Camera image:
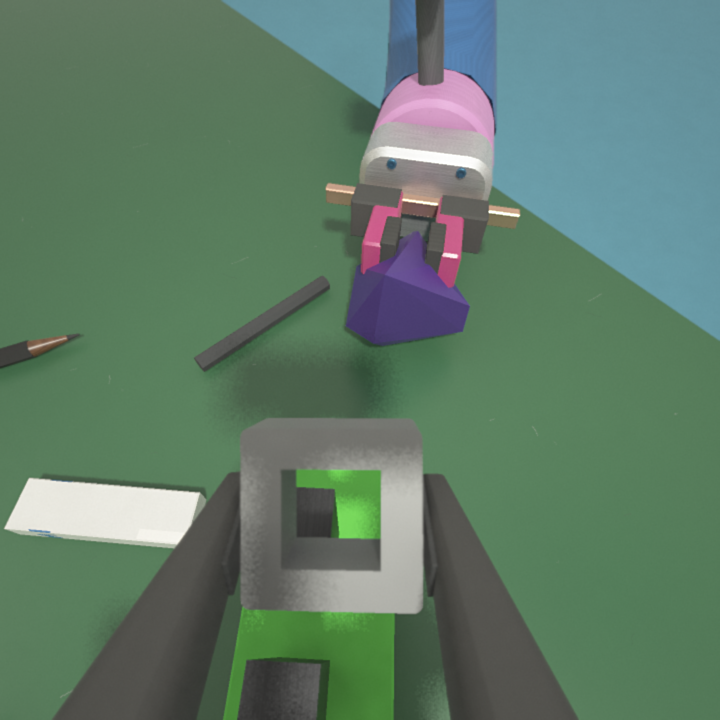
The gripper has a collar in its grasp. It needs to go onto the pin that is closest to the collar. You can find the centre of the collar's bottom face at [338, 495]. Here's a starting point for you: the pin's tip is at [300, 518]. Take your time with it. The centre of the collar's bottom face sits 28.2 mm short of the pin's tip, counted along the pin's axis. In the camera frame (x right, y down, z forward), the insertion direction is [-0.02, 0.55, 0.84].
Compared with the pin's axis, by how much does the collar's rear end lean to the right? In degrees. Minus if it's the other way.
-3
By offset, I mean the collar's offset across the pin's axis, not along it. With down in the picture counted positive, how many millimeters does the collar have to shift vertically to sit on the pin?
-1.4 mm
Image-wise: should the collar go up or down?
Up
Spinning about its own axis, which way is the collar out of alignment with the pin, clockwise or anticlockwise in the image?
It's out anticlockwise.
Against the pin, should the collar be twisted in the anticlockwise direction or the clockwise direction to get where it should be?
clockwise
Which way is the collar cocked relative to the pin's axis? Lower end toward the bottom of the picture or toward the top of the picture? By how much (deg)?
33° up
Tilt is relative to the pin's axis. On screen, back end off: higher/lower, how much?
Lower, 33°
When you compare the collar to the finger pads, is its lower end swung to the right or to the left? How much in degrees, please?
3° right
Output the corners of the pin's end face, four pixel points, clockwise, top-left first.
[273, 485], [334, 488], [329, 554], [263, 551]
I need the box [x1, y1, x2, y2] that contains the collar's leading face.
[261, 417, 416, 574]
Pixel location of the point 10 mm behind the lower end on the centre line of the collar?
[334, 509]
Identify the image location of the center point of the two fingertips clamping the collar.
[336, 484]
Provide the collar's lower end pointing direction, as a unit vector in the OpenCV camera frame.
[0.05, 0.00, 1.00]
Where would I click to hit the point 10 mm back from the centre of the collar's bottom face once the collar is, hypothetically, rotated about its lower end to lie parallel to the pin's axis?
[337, 482]
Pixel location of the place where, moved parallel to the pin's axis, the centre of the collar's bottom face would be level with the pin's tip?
[340, 523]
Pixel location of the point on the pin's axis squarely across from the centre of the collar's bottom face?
[289, 489]
